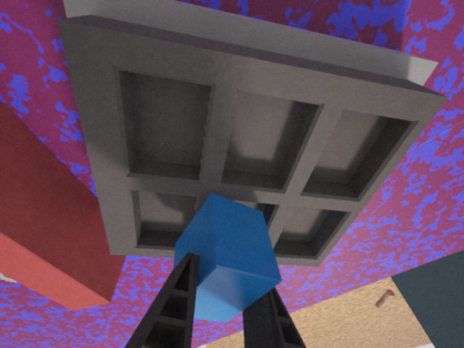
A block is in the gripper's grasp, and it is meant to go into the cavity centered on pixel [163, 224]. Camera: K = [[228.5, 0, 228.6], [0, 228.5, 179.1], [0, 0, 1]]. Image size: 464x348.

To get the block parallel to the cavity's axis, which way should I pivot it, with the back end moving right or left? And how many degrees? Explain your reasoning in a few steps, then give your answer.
Leading end at [217, 226]
30 mm back along its center line: [220, 276]
If it were straight, that would be at [217, 276]
The difference has a component of 3.0 px right
At about 2.1 px/mm, that's 3.0 / 2.1 = 1.4 mm
Its back end leans asin(1.4 / 30) = 3° that way, so its leading end points left
Final answer: 3° left
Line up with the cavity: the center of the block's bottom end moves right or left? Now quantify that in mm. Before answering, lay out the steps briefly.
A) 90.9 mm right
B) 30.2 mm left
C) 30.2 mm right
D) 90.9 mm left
Leading end at [217, 226], cavity at [163, 224]
Gap along the axis ≈ 1.2 mm
Pushed straight in, it lands at [217, 225]
Its miss has a component of 53.2 px right
Scale that way ≈ 1.76 px/mm
Offset = 53.2 / 1.76 = 30.2 mm
Final answer: B
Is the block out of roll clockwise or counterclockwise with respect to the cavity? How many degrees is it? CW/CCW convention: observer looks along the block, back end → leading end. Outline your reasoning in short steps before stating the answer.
Across its leading end, its midline runs from [193, 219] to [239, 233]
Matched to the cavity, that would run from [190, 225] to [243, 228]
So it's rolled about 21° clockwise
Final answer: 21° clockwise
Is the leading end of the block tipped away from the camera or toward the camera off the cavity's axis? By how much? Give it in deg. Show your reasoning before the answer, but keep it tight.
Leading end at [217, 226]
30 mm back along its center line: [220, 276]
If it were straight, that would be at [217, 276]
The difference has a component of 0.0 px toward the camera
At about 1.14 px/mm, that's 0.0 / 1.14 = 0.0 mm
Its back end leans asin(0.0 / 30) = 0° that way
Final answer: 0°
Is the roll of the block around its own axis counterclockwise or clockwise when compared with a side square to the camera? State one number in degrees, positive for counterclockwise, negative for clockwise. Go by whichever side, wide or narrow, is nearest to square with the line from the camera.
-32
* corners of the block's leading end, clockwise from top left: [212, 192], [260, 211], [221, 253], [177, 241]
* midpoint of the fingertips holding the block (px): [222, 275]
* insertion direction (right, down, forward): [-0.05, -0.62, 0.78]
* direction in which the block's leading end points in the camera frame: [-0.10, -0.63, 0.77]
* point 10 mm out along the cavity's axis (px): [160, 239]
